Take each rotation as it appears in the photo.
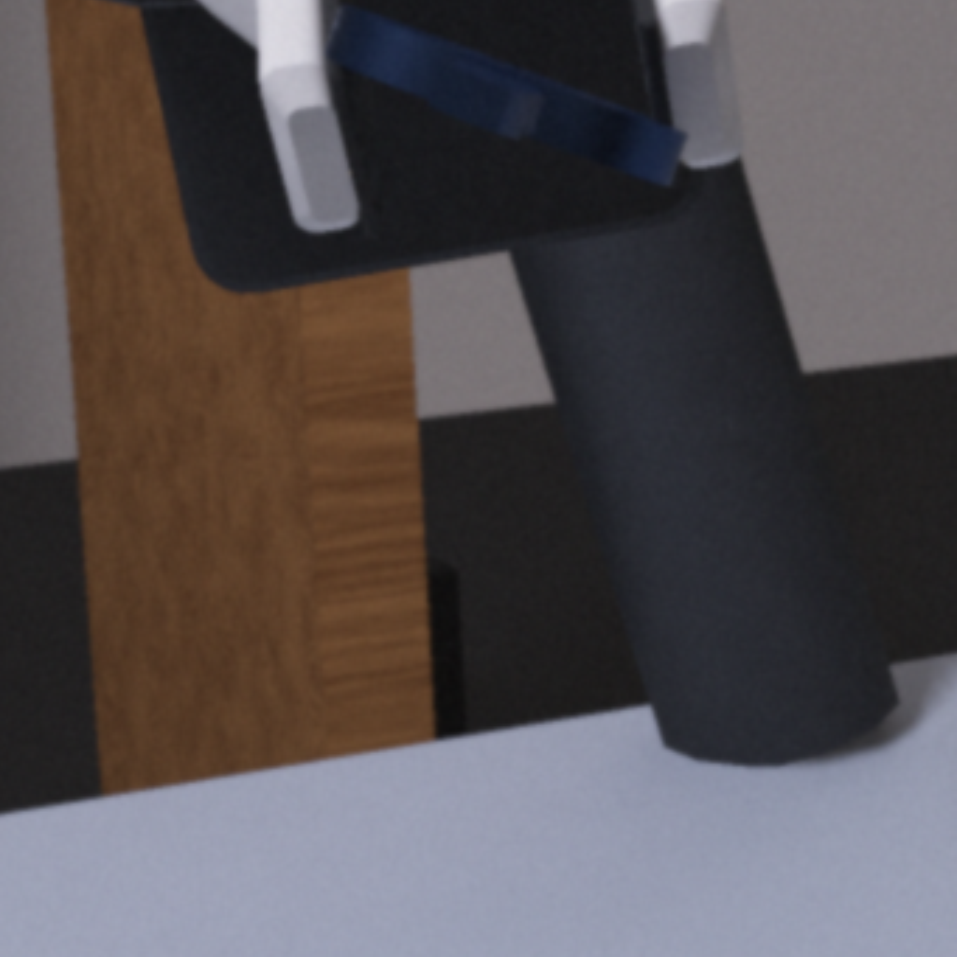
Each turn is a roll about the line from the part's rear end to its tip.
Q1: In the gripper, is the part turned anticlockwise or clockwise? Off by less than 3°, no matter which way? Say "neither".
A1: Clockwise

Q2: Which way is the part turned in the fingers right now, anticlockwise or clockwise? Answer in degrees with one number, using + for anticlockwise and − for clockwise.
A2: -30
